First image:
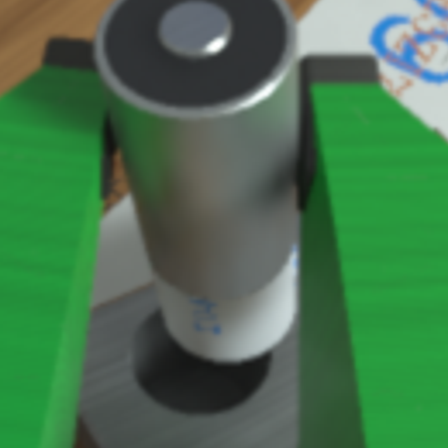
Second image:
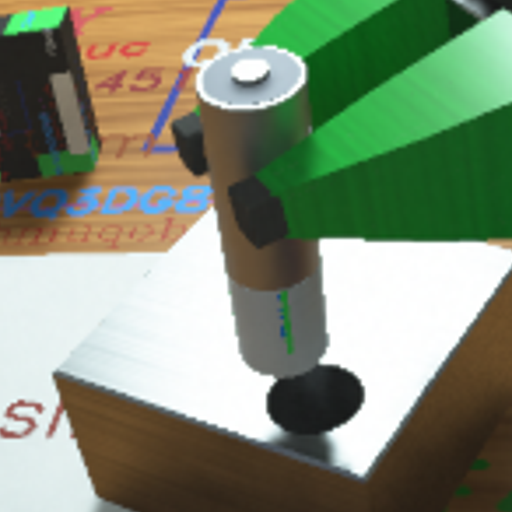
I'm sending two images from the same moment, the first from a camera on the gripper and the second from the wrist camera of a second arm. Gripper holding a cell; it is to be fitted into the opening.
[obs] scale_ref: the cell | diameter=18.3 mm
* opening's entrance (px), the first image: (200, 355)
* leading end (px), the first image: (229, 305)
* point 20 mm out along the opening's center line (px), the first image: (205, 311)
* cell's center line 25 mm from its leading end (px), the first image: (219, 232)
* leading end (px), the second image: (283, 344)
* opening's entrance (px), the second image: (314, 397)
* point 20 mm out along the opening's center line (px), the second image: (303, 325)
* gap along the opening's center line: 14.0 mm
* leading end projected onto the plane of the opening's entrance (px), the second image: (292, 395)
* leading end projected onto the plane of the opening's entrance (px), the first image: (223, 336)

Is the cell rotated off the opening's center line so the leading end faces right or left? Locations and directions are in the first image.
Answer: right

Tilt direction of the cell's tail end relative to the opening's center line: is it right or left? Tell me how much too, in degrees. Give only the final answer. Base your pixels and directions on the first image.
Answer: 6° left

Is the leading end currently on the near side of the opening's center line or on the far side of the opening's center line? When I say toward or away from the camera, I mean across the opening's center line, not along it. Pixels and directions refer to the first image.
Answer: far side

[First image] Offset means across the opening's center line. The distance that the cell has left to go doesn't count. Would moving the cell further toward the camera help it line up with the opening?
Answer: Yes

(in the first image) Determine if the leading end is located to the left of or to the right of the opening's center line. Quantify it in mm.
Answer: 3.1 mm right

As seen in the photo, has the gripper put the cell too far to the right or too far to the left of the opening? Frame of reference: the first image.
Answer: It has put it too far to the right.
